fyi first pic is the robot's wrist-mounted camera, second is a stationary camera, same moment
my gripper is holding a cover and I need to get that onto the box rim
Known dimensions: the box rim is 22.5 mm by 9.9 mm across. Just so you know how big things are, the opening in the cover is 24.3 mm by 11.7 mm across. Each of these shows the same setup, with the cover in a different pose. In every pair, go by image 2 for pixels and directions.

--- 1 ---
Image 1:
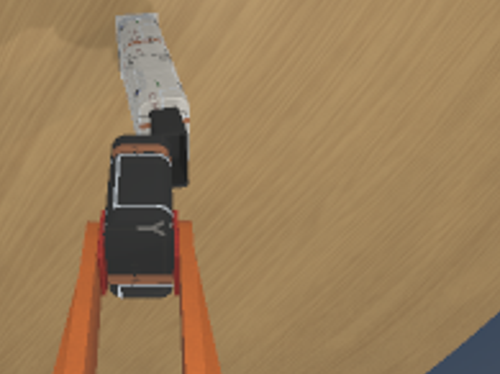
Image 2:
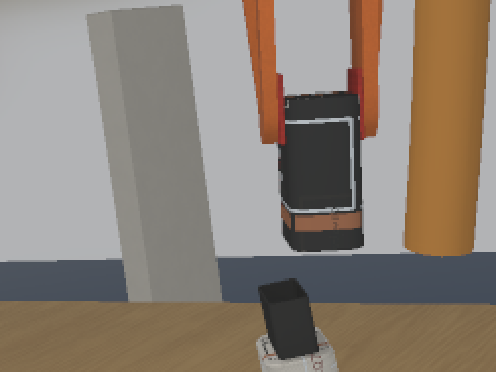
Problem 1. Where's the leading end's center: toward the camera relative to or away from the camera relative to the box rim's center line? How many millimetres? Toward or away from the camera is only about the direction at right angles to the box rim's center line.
Toward, 5 mm
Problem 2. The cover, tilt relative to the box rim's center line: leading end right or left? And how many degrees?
Left, 9.0 deg
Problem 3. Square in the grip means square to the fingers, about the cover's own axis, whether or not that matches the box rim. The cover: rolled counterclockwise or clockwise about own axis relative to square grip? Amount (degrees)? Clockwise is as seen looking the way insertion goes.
0.0 deg
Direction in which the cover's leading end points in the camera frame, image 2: [0.07, 0.98, 0.17]

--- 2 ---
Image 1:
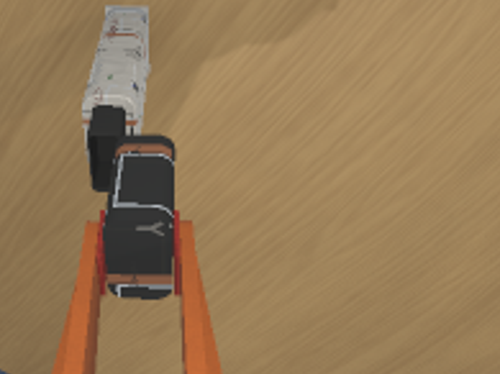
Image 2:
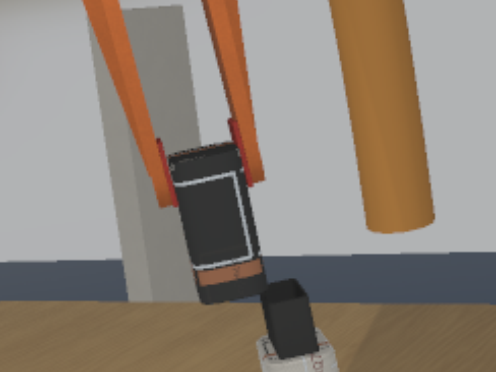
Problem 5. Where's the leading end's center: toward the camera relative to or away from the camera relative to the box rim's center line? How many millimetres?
Away, 1 mm
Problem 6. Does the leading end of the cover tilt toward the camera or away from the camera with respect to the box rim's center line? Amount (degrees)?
0.0 deg
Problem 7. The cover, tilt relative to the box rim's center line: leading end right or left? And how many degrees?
Left, 0.1 deg
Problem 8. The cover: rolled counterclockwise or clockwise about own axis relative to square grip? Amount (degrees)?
0.0 deg
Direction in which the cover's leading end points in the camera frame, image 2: [0.22, 0.96, 0.16]
